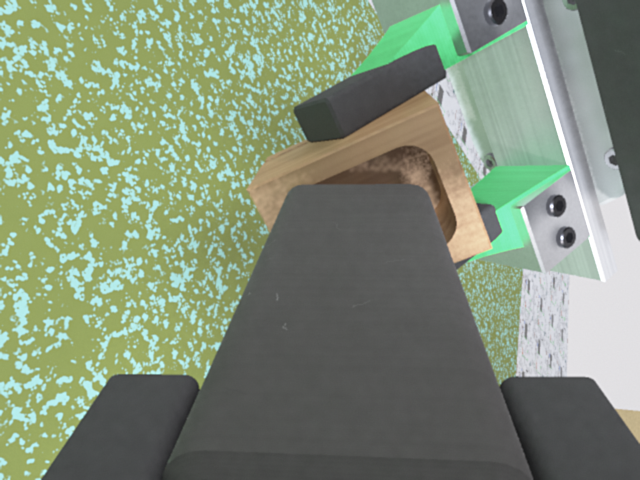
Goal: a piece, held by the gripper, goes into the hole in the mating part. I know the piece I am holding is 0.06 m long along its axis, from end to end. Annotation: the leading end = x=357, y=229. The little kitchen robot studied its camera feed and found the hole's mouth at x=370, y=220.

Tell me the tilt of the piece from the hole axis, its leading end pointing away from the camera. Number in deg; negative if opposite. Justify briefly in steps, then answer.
Leading end at x=357, y=229
50 mm back along its center line: x=348, y=449
If it were straight, that would be at x=360, y=445
The difference has a component of 3.7 px farther from the camera
At about 9.13 px/mm, that's 3.7 / 9.13 = 0.4 mm
Its rear end leans asin(0.4 / 50) = 0° that way
Answer: 0

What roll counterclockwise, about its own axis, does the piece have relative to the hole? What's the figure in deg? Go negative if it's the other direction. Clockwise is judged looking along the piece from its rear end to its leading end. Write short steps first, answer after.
Across its leading end, its midline runs from x=294, y=228 to x=420, y=229
Matched to the hole, that would run from x=300, y=251 to x=416, y=205
So it's rolled about 24° clockwise
Answer: -24

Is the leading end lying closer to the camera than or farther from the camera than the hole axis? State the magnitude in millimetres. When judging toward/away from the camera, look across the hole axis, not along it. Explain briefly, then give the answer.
Leading end at x=357, y=229, hole at x=370, y=220
Gap along the axis ≈ 2.3 mm
Pushed straight in, it lands at x=356, y=224
Its miss has a component of 3.6 px farther from the camera
Scale that way ≈ 5.31 px/mm
Offset = 3.6 / 5.31 = 0.7 mm
Answer: farther, 0.7 mm

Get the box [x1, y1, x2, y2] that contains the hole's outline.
[275, 135, 464, 293]

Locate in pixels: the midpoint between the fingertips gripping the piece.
x=347, y=442

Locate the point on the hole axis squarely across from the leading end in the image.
x=371, y=224

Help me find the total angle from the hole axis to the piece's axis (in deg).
1°
